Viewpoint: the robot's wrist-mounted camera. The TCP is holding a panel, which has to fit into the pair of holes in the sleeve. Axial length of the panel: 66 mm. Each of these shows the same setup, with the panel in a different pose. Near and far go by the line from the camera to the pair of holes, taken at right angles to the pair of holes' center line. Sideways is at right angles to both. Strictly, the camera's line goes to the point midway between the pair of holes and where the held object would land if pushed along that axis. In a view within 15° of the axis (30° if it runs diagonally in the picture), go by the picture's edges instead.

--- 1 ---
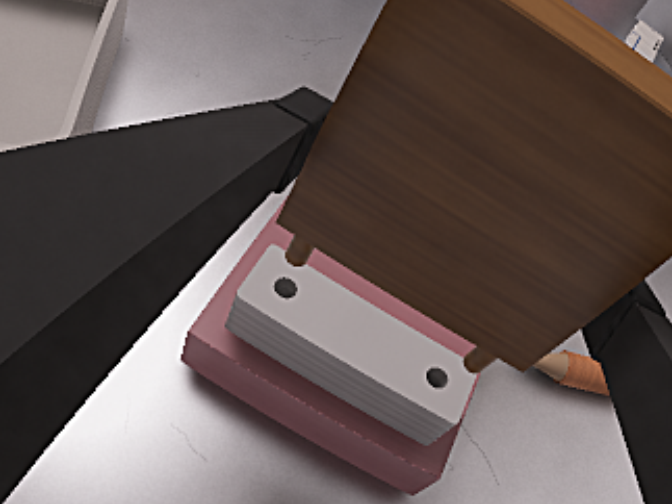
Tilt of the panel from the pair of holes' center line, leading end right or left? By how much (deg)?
1.6° left
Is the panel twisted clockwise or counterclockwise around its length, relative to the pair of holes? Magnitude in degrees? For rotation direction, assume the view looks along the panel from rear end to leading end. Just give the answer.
0.8° counterclockwise
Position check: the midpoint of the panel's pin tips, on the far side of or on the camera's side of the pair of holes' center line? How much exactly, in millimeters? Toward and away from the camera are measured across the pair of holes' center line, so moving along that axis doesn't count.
8 mm to the camera's side
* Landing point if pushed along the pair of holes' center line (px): [347, 362]

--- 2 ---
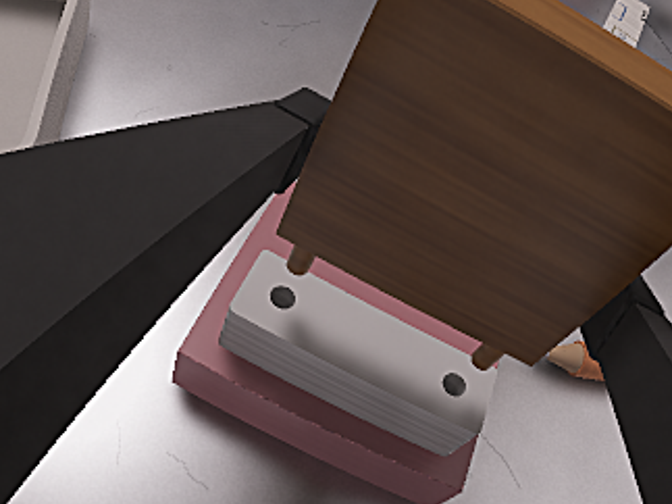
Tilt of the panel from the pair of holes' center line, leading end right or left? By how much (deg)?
0.0°
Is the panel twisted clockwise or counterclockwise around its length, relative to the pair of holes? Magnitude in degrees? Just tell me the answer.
0.0°
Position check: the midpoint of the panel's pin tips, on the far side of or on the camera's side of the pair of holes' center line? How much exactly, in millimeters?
0 mm
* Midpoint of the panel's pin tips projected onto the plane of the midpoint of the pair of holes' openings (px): [369, 342]

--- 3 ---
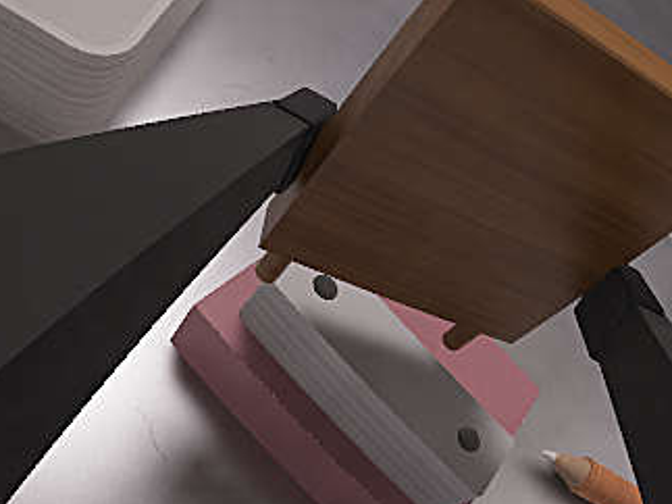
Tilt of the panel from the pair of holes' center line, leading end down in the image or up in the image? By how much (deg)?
0.0°
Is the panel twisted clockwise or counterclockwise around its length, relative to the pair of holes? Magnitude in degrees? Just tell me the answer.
34.4° counterclockwise
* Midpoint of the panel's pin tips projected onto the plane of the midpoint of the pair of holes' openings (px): [357, 315]

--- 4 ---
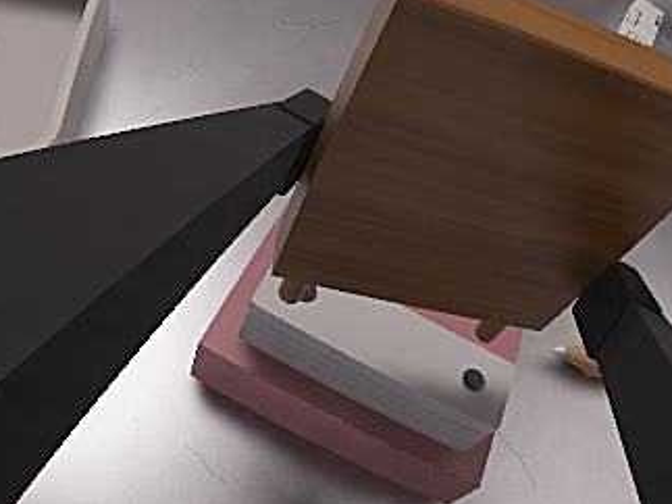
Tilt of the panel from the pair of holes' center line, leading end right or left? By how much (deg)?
0.0°
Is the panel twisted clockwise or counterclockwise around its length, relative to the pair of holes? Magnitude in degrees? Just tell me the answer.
19.6° counterclockwise
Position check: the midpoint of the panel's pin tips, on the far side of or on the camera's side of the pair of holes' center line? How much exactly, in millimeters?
3 mm to the camera's side
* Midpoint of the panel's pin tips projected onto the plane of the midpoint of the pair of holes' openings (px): [372, 340]

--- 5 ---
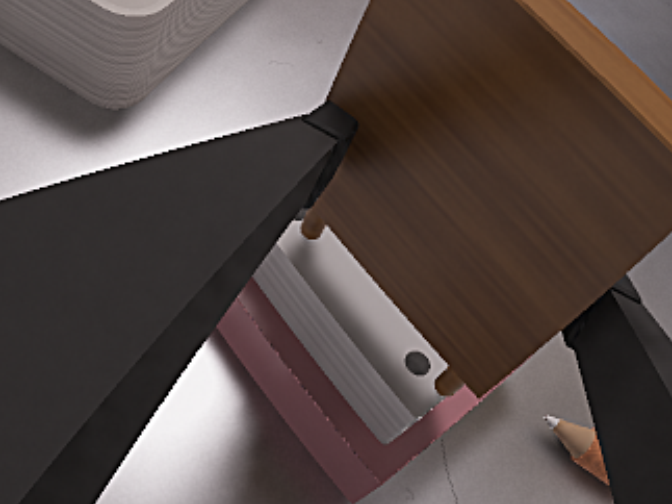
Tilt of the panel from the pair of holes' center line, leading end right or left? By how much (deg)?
1.5° right
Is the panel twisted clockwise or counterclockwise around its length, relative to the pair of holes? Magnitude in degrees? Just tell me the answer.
1.5° counterclockwise
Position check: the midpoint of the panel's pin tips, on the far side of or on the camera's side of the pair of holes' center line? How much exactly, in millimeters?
4 mm to the camera's side
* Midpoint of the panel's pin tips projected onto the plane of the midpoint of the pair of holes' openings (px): [368, 316]

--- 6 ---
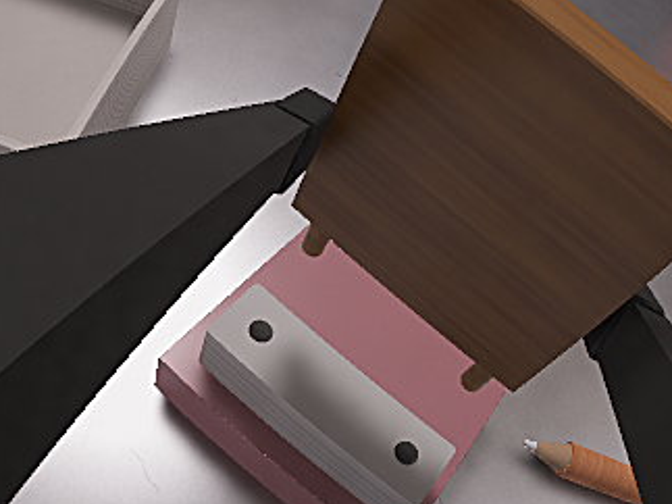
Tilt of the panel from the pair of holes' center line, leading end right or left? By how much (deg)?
0.0°
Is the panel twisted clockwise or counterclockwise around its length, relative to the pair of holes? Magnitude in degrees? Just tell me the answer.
0.7° clockwise
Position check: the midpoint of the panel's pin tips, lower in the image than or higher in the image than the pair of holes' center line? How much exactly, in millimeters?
8 mm higher
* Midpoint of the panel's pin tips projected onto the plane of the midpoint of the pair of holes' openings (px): [354, 362]

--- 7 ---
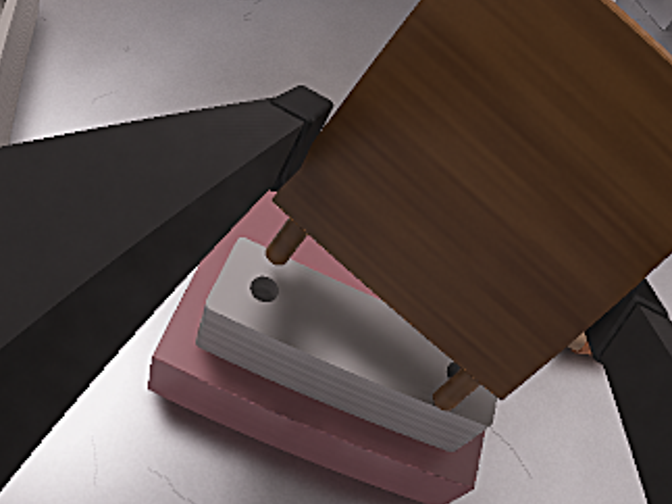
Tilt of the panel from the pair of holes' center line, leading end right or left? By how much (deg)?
5.9° left
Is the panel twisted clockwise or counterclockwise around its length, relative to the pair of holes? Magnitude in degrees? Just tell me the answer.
16.5° clockwise
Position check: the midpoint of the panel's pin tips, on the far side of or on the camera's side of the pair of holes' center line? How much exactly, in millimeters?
2 mm to the camera's side
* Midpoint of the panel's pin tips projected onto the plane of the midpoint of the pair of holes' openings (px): [352, 338]

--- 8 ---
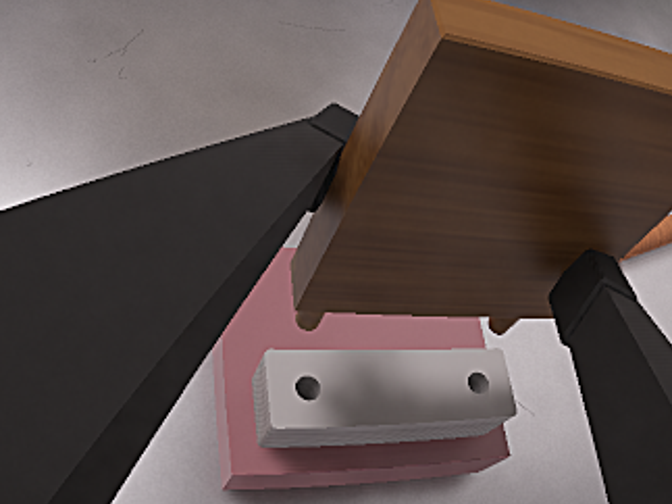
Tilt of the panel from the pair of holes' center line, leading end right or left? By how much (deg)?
0.3° left
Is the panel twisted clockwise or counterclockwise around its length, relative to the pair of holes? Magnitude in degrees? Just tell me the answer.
0.8° clockwise
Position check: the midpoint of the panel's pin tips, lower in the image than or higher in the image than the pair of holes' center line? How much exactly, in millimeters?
4 mm higher
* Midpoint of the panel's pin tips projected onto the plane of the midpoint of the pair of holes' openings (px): [372, 363]
